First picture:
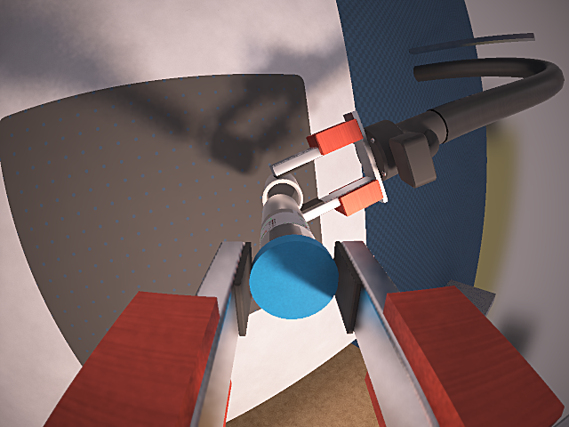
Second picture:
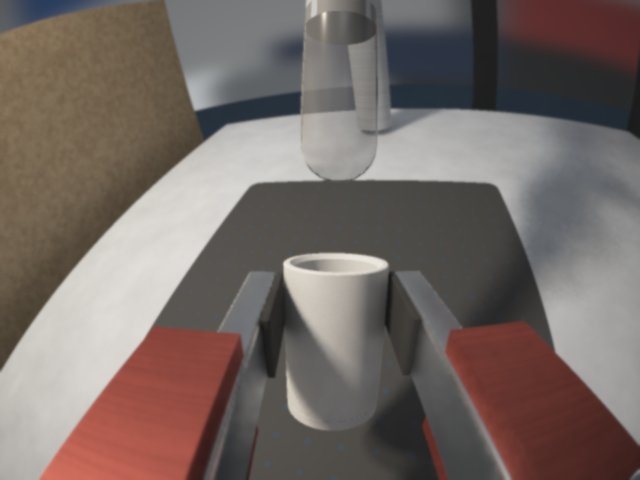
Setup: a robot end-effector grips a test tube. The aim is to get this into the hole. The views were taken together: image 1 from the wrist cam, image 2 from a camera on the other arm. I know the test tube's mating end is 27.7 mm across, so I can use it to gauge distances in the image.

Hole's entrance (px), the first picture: (282, 199)
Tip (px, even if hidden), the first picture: (280, 208)
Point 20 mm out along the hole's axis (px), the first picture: (283, 204)
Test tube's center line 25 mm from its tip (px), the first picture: (281, 216)
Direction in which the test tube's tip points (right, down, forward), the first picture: [-0.06, -0.24, 0.97]
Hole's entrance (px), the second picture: (336, 261)
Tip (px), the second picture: (337, 181)
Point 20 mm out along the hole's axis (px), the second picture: (337, 205)
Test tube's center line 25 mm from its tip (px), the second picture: (339, 114)
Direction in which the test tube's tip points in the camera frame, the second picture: [-0.03, 0.99, 0.16]
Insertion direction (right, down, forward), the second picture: [-0.01, 0.99, 0.12]
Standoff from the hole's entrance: 28.4 mm
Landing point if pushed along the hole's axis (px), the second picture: (336, 260)
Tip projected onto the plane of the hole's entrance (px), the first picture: (279, 200)

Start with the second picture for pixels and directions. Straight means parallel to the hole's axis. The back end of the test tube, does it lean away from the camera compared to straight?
No

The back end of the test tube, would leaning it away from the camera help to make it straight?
Yes

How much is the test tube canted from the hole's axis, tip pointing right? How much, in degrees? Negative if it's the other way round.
-1

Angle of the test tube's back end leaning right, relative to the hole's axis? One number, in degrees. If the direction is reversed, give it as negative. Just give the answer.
1

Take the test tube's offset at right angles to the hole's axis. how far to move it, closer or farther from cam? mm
closer, 2.9 mm

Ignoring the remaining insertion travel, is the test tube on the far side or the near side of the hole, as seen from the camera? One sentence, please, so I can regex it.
It is on the far side.

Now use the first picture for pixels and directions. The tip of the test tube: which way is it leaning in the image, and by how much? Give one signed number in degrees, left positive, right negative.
2°
